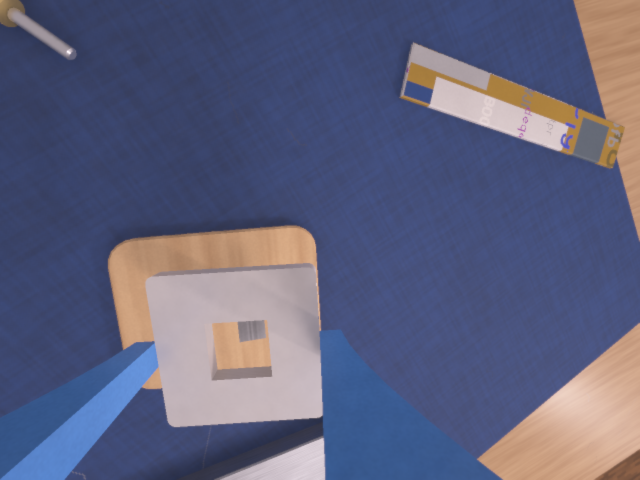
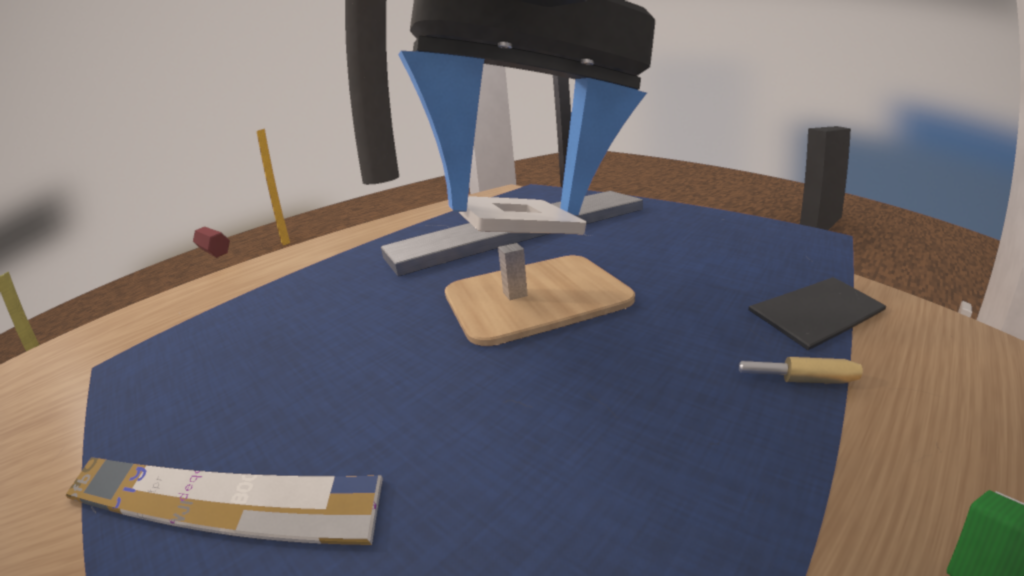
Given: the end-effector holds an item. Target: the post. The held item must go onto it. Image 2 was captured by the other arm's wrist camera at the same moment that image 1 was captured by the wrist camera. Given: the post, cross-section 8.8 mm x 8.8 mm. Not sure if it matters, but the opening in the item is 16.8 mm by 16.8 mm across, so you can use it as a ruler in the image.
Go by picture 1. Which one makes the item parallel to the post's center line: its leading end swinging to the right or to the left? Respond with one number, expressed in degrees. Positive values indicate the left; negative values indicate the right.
12
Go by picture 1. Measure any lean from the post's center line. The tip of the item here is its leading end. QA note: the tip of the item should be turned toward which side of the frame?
Left
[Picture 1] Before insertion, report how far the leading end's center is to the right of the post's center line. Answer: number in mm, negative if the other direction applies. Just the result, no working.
-2.5
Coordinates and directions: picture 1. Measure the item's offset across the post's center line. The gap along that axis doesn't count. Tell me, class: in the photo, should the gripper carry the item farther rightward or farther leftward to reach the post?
It should carry it farther rightward.
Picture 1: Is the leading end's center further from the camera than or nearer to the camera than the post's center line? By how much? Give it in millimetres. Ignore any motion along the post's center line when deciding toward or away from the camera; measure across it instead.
2.4 mm nearer
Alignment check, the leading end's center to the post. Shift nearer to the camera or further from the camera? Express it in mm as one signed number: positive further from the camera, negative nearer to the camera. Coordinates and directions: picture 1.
2.4
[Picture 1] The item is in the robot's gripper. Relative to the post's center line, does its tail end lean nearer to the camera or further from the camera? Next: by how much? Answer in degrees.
1° further
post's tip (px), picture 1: (251, 328)
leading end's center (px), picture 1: (243, 341)
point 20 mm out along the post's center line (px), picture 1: (252, 361)
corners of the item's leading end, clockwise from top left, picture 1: (154, 271), (315, 262), (324, 404), (177, 414)
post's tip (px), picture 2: (510, 248)
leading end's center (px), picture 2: (514, 219)
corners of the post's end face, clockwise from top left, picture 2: (498, 247), (516, 243), (523, 249), (504, 253)
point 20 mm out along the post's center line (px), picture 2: (506, 203)
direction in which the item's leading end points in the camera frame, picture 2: [-0.11, 0.93, 0.36]
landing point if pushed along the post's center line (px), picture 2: (517, 248)
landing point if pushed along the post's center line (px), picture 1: (244, 321)
